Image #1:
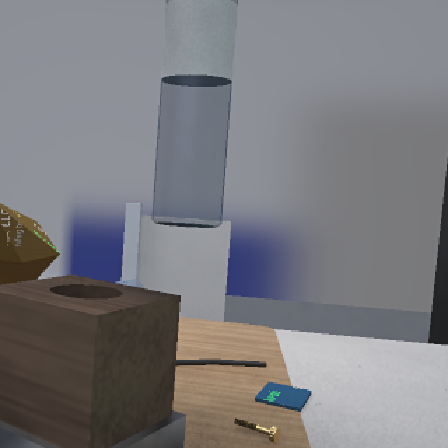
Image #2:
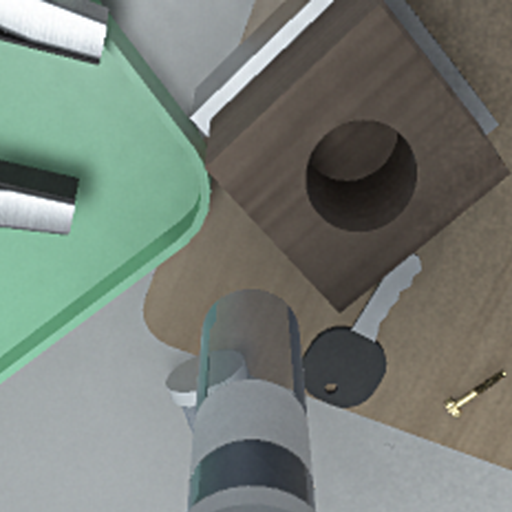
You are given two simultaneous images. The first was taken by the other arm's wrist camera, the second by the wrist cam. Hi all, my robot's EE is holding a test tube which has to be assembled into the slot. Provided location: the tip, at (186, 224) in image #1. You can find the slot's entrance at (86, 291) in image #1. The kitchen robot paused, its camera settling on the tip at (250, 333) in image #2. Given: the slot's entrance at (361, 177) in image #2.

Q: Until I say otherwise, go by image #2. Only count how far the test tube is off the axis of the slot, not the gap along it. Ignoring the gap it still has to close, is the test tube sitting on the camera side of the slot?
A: No
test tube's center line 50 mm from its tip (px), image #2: (251, 447)
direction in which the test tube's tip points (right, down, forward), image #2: [0.00, -0.56, 0.83]
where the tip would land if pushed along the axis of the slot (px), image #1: (180, 309)
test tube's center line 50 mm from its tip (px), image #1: (197, 61)
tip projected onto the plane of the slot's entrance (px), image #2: (250, 287)
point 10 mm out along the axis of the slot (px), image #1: (88, 262)
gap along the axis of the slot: 26.6 mm
